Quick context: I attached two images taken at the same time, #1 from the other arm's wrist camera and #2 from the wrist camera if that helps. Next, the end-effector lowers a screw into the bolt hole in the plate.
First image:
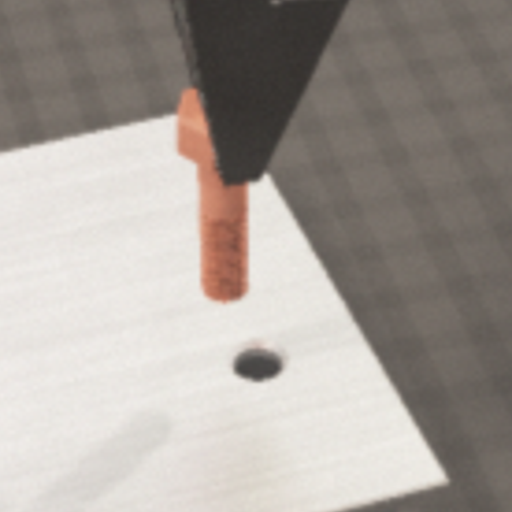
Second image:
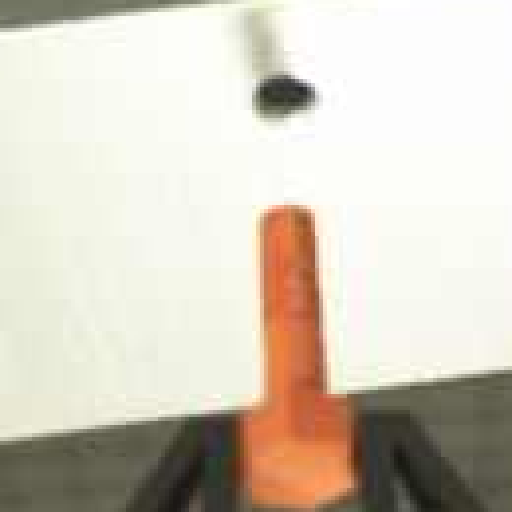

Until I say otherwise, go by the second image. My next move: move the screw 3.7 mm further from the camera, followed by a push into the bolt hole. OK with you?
No. That move goes the wrong way. Move the screw 3.7 mm nearer to the camera. Then guide it straight in.
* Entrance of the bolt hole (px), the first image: (257, 360)
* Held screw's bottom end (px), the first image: (225, 288)
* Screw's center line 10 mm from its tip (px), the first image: (223, 224)
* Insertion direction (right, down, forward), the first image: [0.04, 0.77, 0.64]
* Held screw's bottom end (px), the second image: (286, 220)
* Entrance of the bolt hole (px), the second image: (285, 102)
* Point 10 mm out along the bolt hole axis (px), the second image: (287, 177)
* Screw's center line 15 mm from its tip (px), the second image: (294, 351)
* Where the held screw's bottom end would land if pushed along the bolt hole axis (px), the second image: (284, 127)
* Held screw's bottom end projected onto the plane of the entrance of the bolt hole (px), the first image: (227, 363)
